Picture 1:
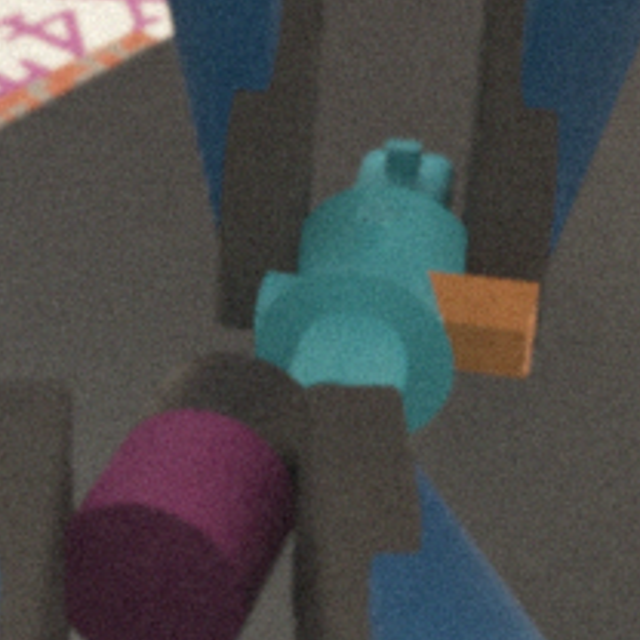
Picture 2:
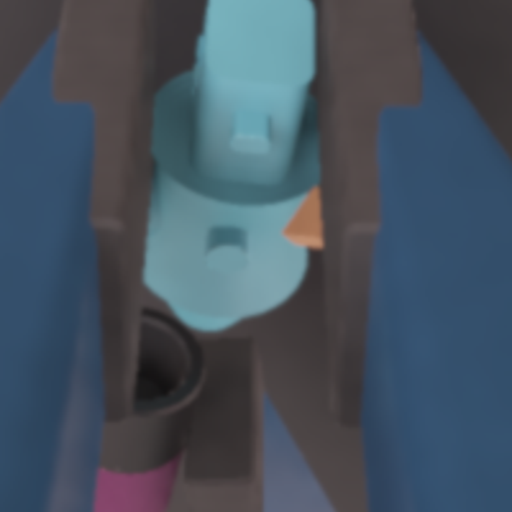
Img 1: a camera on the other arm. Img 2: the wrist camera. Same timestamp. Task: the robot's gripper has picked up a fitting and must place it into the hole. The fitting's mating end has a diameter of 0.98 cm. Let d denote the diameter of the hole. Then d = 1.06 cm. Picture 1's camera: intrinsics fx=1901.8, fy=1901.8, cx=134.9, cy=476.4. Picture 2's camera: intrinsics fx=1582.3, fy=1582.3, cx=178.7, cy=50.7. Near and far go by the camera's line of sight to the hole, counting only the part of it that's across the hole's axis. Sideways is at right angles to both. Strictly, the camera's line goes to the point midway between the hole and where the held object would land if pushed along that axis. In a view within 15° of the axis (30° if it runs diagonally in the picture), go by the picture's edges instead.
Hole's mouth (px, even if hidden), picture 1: (240, 431)
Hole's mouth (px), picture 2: (137, 356)
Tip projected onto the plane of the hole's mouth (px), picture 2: (192, 351)
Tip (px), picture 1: (333, 416)
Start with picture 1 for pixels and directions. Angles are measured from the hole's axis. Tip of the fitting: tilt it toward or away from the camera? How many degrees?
Toward, 3°
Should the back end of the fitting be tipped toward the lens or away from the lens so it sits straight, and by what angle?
Away from the lens, 3°
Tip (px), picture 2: (206, 301)
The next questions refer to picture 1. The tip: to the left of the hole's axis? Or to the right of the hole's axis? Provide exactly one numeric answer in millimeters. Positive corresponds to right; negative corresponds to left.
6.1
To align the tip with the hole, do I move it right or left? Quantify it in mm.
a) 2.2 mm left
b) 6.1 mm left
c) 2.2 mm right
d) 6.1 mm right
b
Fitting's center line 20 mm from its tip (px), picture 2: (232, 172)
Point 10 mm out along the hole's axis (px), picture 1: (274, 375)
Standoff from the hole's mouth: 8.0 mm
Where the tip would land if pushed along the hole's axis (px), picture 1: (309, 462)
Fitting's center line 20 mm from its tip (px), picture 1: (374, 298)
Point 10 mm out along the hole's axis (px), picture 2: (152, 293)
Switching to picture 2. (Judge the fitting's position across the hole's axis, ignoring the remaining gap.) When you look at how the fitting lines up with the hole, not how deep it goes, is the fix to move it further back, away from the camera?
No
